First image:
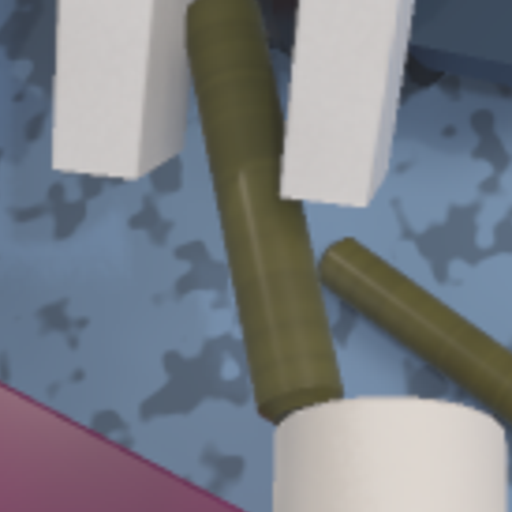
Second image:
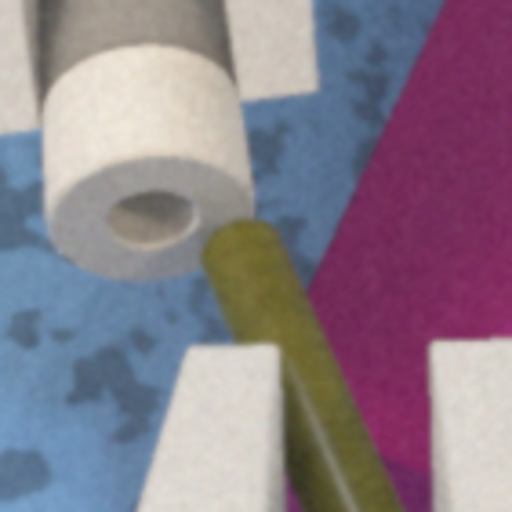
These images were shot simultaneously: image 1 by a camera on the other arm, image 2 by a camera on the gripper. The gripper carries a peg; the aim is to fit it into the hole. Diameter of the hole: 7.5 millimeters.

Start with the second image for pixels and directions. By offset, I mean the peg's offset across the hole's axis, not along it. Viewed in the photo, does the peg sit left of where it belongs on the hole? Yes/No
No

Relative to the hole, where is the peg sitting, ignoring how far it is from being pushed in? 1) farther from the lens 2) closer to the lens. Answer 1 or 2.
1

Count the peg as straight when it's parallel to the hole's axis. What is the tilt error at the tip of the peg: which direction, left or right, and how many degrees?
Left, 13°

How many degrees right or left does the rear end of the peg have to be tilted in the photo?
13° left.
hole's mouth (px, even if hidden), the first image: (390, 431)
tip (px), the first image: (303, 415)
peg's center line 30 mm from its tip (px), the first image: (236, 94)
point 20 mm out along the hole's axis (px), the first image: (391, 200)
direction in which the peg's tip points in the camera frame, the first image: [0.21, 0.87, -0.44]
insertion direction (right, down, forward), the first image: [-0.01, 0.90, -0.44]
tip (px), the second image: (235, 238)
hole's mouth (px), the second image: (151, 220)
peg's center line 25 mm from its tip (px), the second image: (340, 482)
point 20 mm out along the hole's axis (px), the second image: (171, 422)
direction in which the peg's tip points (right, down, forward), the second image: [-0.34, -0.64, 0.69]
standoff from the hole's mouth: 0.18 cm
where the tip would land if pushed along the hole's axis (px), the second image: (232, 222)
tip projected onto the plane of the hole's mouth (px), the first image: (303, 437)
